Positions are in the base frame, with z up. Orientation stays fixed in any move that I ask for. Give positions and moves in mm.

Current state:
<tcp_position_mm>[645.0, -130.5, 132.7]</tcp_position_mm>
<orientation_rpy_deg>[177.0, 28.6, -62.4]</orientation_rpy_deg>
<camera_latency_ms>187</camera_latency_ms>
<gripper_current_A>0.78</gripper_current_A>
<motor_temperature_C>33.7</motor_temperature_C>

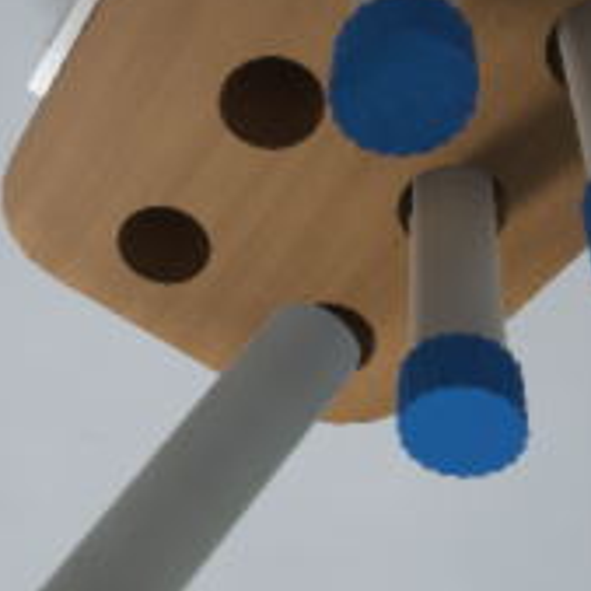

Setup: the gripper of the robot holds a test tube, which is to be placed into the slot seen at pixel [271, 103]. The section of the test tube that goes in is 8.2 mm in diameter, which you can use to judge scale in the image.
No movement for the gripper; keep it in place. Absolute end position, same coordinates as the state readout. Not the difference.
[645.0, -130.5, 132.7]
